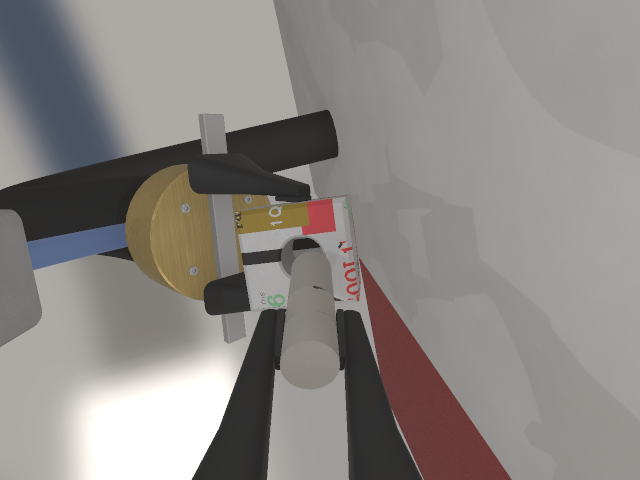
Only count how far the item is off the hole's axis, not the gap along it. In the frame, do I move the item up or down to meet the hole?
up
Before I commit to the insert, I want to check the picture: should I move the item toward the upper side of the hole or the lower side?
Move it toward the upper side in the picture.
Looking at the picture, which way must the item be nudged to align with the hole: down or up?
Up
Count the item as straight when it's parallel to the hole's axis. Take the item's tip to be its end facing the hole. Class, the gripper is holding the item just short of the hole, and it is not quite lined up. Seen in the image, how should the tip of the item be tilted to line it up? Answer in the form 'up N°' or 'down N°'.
down 13.3°
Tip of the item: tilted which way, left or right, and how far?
7.6° to the left
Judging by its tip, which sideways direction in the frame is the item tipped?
Left
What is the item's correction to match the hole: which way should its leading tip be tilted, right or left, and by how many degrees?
Right, 7.6 degrees
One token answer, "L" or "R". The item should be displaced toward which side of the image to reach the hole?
L
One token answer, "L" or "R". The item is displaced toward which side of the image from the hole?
R
